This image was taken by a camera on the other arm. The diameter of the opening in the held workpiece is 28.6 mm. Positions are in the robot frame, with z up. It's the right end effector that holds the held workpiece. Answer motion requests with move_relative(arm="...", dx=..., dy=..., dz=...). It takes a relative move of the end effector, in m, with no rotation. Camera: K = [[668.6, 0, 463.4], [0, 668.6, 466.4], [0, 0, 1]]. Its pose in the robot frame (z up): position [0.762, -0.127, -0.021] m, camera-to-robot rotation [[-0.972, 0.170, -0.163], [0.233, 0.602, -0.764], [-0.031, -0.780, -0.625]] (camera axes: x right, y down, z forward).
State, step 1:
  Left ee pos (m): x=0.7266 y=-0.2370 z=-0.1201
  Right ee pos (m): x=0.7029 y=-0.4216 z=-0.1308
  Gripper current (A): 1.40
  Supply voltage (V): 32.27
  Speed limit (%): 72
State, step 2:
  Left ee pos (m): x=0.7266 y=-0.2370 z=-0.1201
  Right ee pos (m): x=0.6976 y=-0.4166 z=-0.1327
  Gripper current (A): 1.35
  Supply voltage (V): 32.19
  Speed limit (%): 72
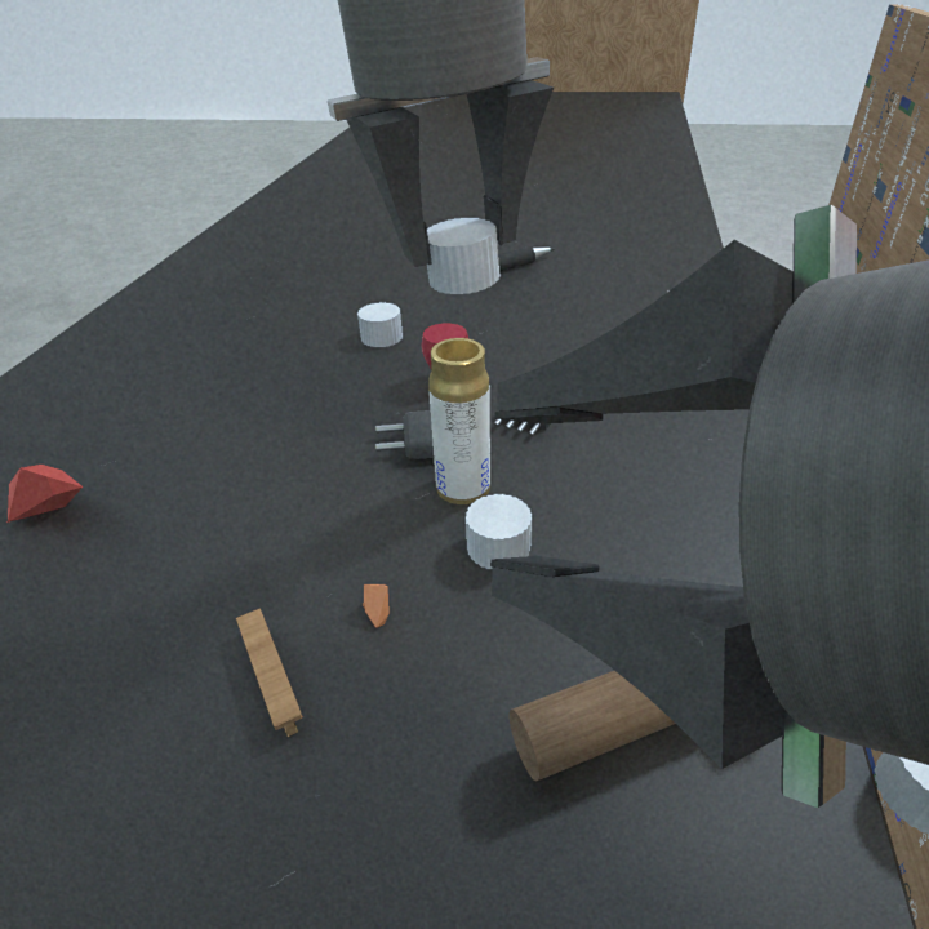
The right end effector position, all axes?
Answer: x=0.6976 y=-0.4166 z=-0.1327
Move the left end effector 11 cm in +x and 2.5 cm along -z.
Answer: move_relative(arm="left", dx=0.1100, dy=0.0000, dz=-0.0250)
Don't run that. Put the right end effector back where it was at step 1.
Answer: move_relative(arm="right", dx=0.0053, dy=-0.0050, dz=0.0019)
